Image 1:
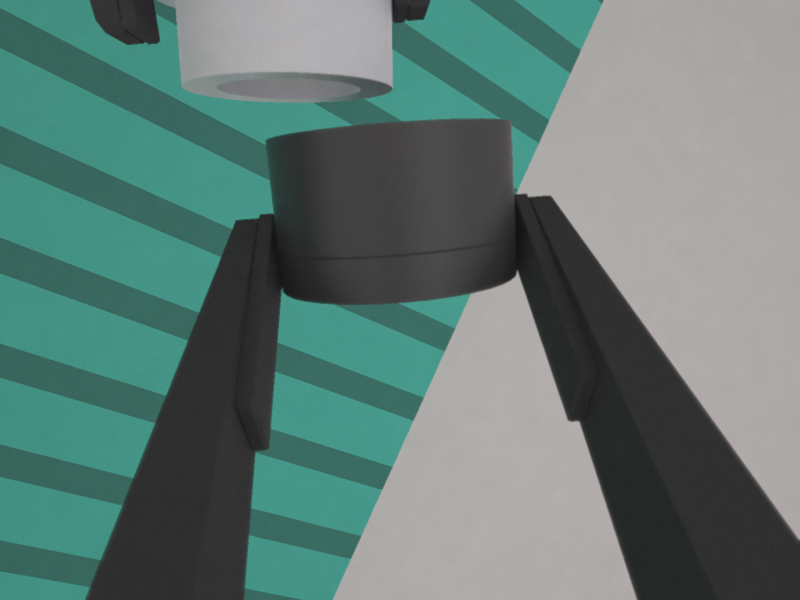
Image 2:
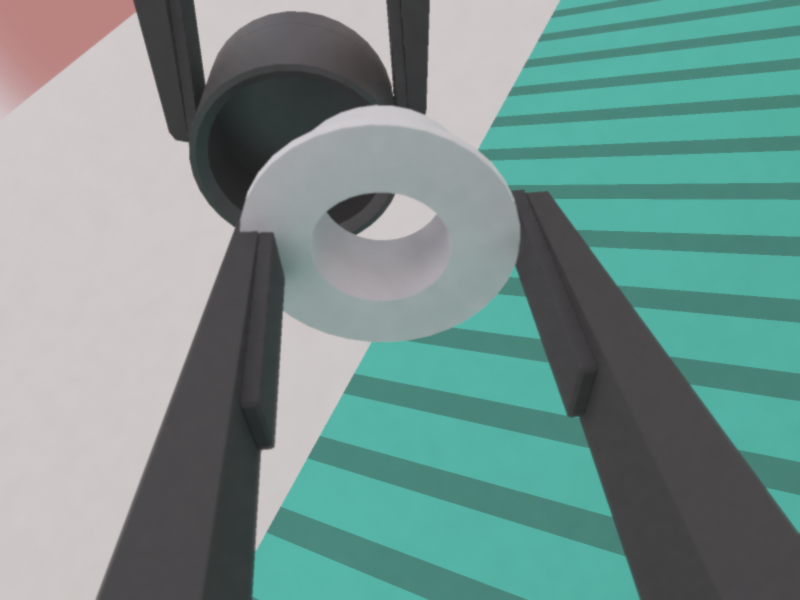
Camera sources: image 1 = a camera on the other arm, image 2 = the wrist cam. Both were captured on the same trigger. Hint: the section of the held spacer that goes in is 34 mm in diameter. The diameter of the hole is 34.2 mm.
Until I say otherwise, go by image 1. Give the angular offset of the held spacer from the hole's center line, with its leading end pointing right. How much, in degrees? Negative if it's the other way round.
-4
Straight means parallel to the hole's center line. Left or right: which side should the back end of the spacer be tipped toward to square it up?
Left
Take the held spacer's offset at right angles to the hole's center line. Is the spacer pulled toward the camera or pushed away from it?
pushed
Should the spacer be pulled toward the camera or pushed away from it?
pulled
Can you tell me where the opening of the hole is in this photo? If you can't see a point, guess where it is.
(388, 133)
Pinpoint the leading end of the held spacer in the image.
(290, 89)
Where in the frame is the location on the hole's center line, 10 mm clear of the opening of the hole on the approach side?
(383, 70)
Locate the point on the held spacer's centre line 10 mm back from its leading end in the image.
(287, 25)
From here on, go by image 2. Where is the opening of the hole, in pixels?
(298, 166)
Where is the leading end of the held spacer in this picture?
(381, 191)
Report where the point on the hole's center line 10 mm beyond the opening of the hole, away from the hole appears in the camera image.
(295, 197)
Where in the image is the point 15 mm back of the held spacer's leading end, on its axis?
(381, 242)
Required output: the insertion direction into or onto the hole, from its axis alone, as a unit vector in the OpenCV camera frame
[-0.08, -0.70, 0.71]
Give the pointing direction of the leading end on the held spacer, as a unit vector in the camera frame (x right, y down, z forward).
[-0.01, -0.71, 0.71]
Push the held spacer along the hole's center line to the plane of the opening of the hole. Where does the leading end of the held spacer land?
(379, 167)
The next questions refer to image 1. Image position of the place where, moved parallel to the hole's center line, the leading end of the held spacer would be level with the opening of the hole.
(295, 140)
